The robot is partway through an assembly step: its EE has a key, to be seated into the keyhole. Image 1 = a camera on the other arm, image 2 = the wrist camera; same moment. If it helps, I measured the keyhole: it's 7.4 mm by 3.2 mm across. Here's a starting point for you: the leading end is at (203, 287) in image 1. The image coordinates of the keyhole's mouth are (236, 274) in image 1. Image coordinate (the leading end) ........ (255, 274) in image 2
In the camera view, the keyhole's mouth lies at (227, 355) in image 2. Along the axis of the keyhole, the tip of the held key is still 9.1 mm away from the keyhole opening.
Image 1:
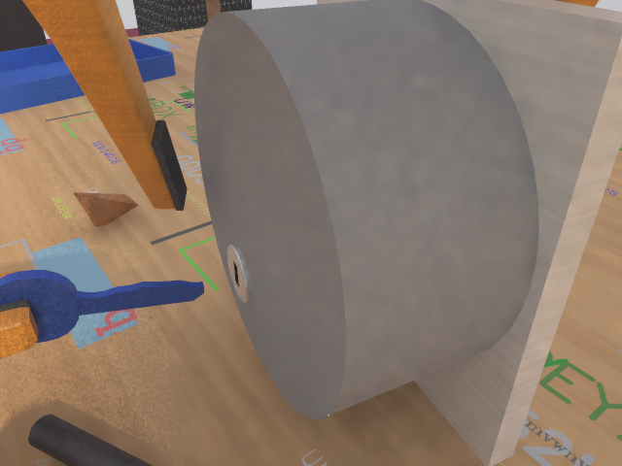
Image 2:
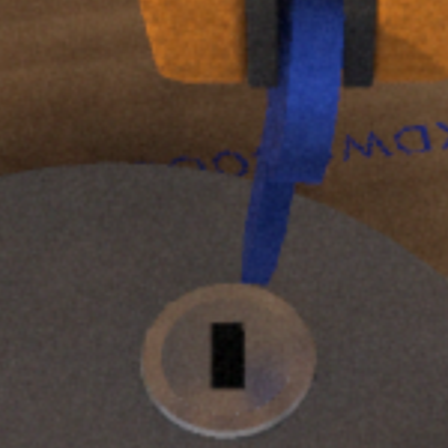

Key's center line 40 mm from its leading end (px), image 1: (45, 306)
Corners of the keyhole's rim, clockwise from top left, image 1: (233, 260), (237, 266), (239, 287), (235, 281)
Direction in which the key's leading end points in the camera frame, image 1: [0.94, -0.08, 0.34]
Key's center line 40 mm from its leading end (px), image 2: (300, 57)
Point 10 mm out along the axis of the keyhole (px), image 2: (224, 303)
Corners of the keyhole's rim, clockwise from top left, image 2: (210, 322), (244, 321), (245, 389), (211, 390)
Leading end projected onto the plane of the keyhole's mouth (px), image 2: (257, 322)
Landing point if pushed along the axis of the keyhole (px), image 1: (234, 278)
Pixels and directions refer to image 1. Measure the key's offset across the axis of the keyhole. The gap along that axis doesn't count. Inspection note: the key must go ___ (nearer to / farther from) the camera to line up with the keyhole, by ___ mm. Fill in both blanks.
Nearer to, 4 mm
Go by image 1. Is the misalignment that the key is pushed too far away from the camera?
Yes
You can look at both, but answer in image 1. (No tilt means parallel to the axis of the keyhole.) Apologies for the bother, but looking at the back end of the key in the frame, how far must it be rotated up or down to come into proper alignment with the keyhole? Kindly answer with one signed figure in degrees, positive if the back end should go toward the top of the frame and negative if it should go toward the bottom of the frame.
-9°
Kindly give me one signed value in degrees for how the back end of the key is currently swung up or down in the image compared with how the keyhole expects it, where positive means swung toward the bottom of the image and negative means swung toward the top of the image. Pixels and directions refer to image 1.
-9°
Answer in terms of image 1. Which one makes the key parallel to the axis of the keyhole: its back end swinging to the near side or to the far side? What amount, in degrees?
Near side, 1 degree
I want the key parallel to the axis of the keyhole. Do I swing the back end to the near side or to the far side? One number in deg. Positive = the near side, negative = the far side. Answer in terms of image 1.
1
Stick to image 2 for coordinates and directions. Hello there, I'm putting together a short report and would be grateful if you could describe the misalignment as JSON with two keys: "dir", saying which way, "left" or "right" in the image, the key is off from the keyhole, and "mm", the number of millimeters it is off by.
{"dir": "right", "mm": 3}
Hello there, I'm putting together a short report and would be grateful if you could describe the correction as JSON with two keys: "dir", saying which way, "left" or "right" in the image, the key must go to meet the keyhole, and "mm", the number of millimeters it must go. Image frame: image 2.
{"dir": "left", "mm": 3}
